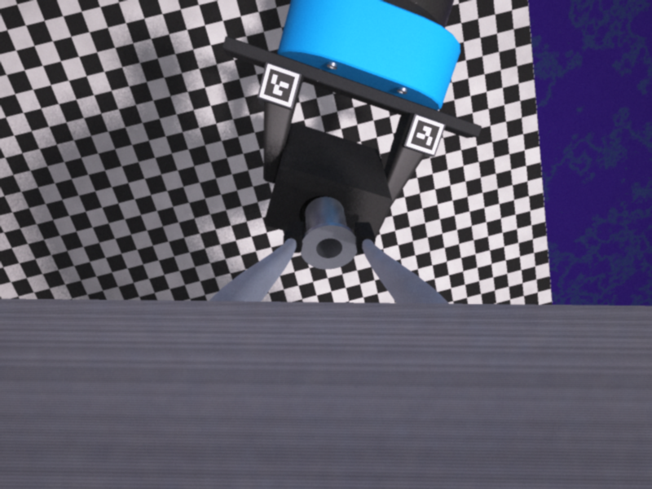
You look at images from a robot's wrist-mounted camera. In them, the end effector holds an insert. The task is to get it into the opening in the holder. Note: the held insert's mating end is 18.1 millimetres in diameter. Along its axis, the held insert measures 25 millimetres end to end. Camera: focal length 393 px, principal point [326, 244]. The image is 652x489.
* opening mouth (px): [321, 215]
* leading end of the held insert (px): [324, 213]
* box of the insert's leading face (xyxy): [305, 197, 343, 228]
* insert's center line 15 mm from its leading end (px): [327, 233]
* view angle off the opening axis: 30.3°
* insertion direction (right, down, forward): [0.01, -0.56, 0.83]
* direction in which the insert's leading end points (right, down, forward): [-0.08, -0.65, 0.76]
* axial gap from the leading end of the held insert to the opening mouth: 2.0 mm
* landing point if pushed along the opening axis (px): [324, 211]

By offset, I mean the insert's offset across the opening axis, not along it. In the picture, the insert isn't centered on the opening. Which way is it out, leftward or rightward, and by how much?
Rightward, 1.4 mm

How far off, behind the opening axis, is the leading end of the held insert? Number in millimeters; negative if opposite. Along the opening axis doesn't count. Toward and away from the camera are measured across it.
-2.7

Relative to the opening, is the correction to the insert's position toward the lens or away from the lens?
Away from the lens

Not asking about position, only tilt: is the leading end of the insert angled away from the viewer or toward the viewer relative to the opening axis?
toward
